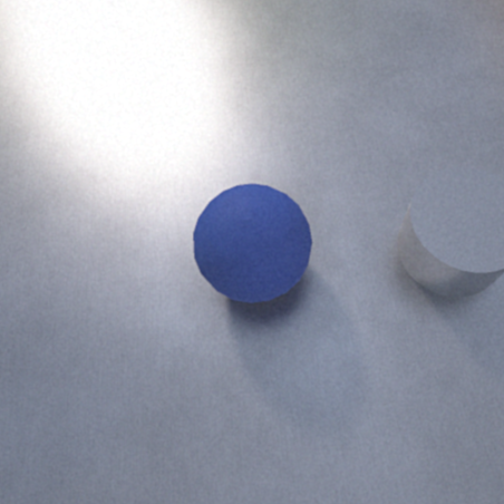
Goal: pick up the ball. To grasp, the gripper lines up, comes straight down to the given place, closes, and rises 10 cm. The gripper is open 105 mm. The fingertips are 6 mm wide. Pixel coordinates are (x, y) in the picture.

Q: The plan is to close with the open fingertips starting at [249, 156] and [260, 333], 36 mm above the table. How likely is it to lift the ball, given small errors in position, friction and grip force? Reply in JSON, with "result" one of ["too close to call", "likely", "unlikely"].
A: {"result": "likely"}
